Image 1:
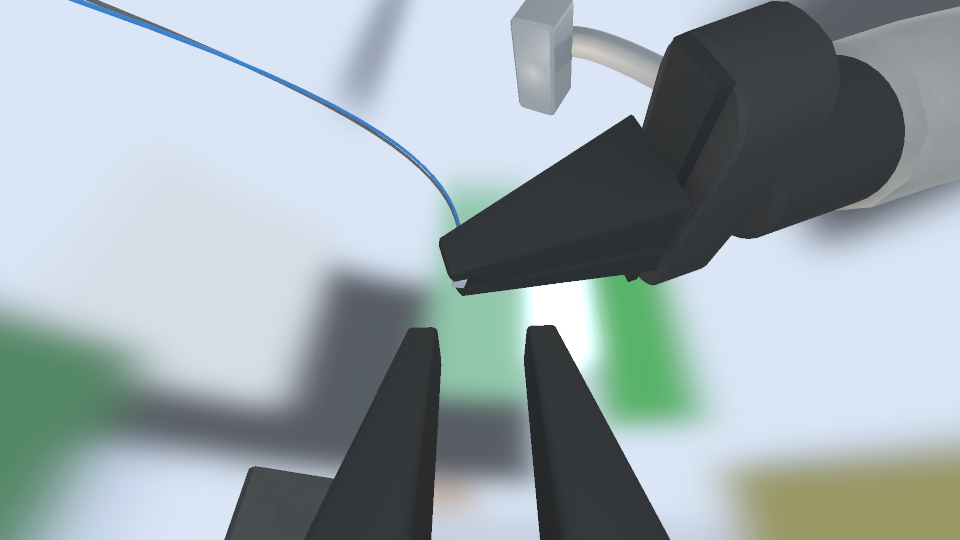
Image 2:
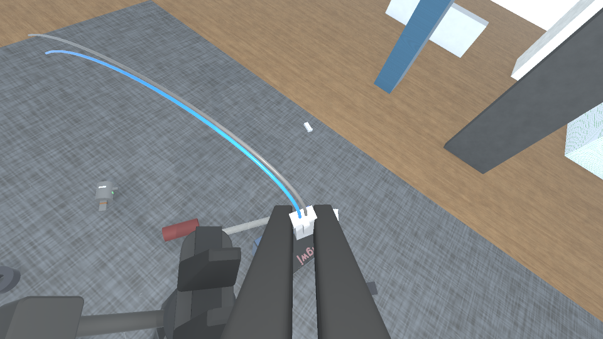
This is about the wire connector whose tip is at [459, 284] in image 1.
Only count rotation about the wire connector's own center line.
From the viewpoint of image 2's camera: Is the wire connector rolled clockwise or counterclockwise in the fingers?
counterclockwise

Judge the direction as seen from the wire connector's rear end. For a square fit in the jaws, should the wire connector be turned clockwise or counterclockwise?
clockwise

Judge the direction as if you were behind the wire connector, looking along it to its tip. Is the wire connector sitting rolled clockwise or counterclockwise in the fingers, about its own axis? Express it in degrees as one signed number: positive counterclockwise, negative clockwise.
21
